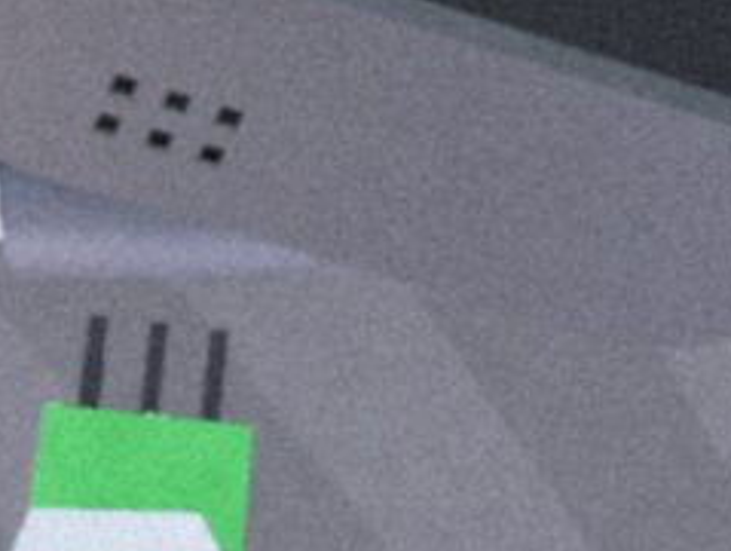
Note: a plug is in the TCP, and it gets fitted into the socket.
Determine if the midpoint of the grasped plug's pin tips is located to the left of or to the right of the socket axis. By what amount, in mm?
1 mm right
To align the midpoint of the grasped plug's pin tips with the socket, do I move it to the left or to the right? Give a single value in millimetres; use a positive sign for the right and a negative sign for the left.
-1
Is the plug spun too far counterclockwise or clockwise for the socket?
Counterclockwise
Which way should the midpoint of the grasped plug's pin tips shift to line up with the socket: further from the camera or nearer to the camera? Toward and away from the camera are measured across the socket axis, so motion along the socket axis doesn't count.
Further
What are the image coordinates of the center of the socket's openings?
(169,122)
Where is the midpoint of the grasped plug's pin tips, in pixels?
(156,347)
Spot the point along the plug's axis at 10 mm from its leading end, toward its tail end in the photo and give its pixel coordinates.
(140,484)
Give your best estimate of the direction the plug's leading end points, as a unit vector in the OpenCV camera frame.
[0.10, -0.84, 0.53]
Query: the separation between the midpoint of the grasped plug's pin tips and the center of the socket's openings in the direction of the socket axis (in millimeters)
20
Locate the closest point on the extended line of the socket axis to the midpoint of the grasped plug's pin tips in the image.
(139,361)
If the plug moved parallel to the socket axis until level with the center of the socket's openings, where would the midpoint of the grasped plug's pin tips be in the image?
(185,108)
